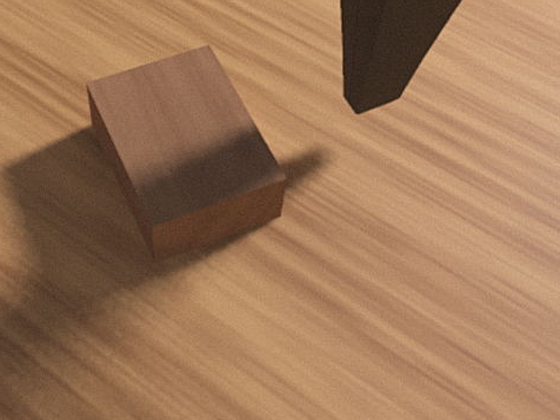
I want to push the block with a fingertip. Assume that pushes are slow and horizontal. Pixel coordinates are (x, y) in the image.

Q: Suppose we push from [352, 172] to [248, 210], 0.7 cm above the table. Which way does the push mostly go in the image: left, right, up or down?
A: left

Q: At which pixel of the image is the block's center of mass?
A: [183, 149]

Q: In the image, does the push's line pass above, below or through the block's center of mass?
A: Below it

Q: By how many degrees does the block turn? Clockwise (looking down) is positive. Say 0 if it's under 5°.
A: 25
